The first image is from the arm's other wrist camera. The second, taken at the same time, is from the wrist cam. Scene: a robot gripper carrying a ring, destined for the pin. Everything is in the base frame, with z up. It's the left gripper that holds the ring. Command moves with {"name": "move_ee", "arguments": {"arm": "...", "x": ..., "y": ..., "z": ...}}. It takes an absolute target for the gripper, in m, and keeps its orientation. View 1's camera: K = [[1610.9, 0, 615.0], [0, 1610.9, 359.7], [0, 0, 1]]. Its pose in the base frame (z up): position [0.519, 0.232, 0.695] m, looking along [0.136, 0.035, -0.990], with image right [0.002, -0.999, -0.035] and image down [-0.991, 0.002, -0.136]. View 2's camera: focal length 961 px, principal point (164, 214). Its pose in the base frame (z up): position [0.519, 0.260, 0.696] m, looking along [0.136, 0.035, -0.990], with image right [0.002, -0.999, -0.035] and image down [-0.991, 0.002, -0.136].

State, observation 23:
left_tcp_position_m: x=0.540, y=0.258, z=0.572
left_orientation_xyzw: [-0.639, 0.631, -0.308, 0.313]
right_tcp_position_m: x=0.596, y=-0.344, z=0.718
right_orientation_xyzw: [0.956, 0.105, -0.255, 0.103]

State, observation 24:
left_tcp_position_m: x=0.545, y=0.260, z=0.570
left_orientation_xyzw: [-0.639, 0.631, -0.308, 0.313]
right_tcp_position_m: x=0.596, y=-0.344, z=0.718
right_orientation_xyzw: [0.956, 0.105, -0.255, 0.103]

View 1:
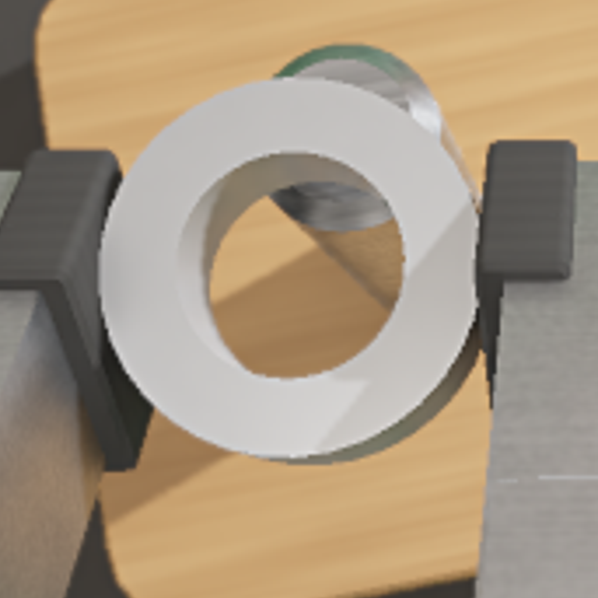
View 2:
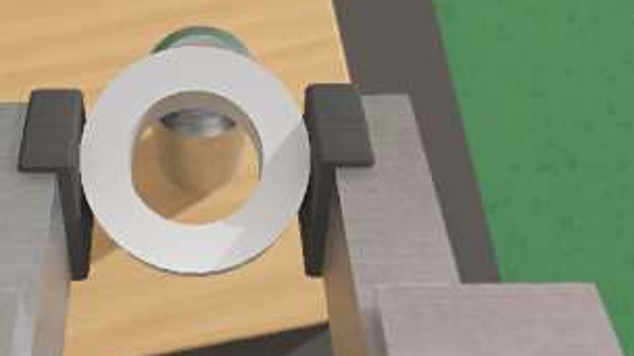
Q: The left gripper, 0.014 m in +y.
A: {"name": "move_ee", "arguments": {"arm": "left", "x": 0.545, "y": 0.274, "z": 0.570}}
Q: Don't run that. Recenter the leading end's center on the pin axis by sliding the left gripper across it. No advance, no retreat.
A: {"name": "move_ee", "arguments": {"arm": "left", "x": 0.559, "y": 0.259, "z": 0.570}}
